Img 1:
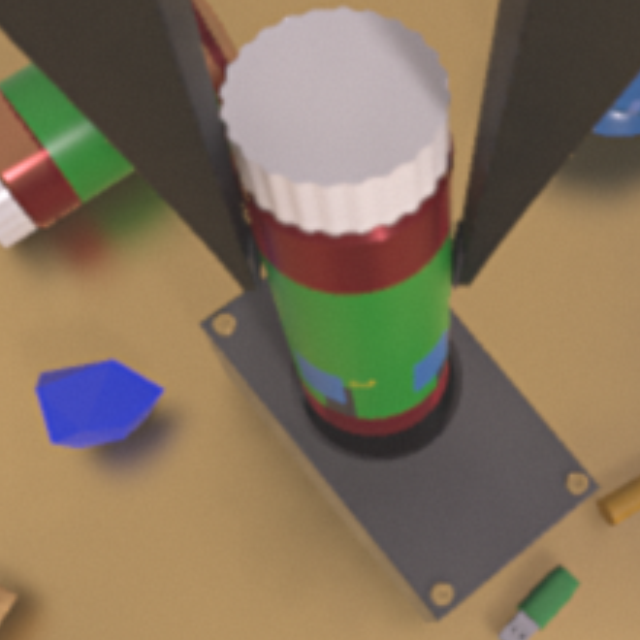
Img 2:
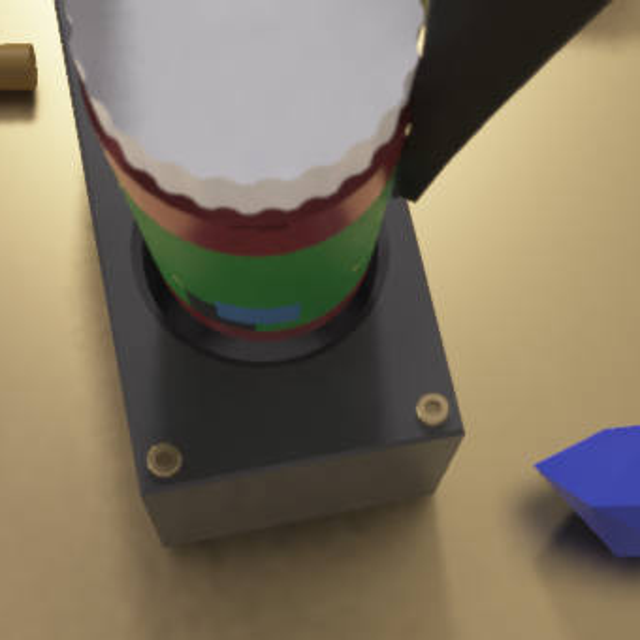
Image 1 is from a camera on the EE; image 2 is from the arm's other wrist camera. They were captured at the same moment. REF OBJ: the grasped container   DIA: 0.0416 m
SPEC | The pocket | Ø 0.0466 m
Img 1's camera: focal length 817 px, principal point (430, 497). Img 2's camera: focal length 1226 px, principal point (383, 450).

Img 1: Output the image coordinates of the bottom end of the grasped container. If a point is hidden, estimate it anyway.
(375, 371)
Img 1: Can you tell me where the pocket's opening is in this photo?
(377, 377)
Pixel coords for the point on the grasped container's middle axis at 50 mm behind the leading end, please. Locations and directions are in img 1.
(360, 267)
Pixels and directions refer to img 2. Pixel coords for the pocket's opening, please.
(261, 246)
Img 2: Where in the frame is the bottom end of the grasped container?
(264, 235)
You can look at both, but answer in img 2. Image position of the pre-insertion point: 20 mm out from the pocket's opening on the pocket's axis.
(259, 198)
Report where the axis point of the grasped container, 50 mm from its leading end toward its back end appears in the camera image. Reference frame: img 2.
(257, 152)
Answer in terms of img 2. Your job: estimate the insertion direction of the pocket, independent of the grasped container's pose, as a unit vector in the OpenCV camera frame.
[-0.08, 0.27, 0.96]
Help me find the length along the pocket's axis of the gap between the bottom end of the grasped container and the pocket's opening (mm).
5.3 mm
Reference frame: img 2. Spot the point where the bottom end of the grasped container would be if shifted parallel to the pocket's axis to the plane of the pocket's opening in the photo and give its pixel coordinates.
(264, 247)
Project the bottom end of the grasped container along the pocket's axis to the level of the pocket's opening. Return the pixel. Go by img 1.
(374, 377)
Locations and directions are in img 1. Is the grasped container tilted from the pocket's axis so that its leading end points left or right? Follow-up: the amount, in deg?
right, 5°
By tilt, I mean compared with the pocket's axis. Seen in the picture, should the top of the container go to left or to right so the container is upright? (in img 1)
right
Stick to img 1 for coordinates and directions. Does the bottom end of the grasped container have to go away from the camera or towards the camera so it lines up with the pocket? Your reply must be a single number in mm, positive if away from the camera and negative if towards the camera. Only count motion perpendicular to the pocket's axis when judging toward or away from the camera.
0.0
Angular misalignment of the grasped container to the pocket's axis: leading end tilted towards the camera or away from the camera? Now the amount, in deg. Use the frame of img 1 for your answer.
towards, 10°
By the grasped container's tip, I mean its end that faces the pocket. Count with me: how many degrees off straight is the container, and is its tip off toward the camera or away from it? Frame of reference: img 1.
10 degrees, toward the camera.
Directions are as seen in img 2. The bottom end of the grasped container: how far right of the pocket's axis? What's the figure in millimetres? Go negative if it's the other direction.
0.6
